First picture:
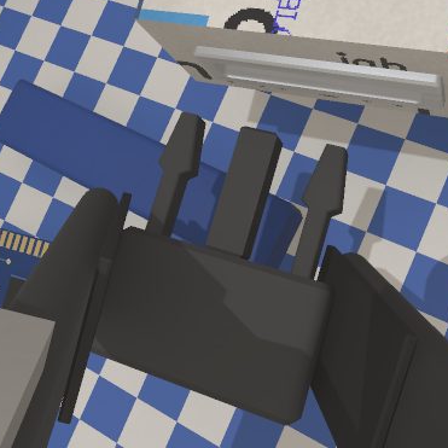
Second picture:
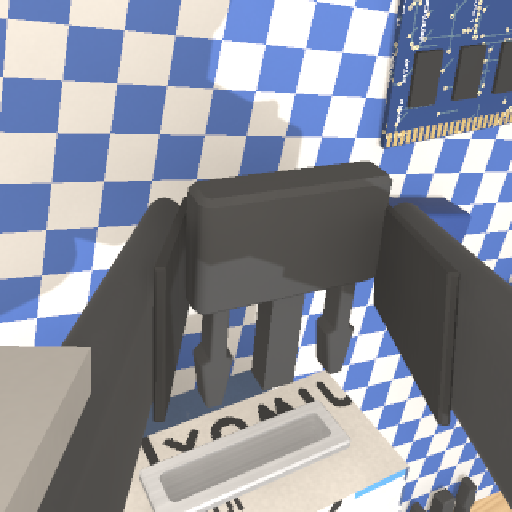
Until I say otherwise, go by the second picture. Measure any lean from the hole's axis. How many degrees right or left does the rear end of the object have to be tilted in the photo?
1.7° left.

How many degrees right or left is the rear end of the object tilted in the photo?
1.7° right.

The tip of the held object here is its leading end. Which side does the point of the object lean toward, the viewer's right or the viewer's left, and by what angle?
The viewer's left, 1.7°

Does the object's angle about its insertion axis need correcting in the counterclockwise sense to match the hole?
Yes.

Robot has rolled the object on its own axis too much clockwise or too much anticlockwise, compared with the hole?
clockwise

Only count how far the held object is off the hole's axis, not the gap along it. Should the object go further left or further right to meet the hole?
left

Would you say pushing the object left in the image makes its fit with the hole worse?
No

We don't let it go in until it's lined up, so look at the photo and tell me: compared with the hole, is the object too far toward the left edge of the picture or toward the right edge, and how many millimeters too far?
Toward the right edge, 3 mm

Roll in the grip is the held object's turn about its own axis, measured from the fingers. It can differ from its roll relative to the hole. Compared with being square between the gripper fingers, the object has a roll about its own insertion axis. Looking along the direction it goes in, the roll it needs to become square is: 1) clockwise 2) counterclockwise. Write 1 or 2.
1

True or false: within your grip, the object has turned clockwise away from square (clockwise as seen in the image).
False

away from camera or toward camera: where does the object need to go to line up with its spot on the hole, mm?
toward camera, 11 mm

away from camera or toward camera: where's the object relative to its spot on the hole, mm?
away from camera, 11 mm

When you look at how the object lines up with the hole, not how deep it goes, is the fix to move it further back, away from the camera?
No
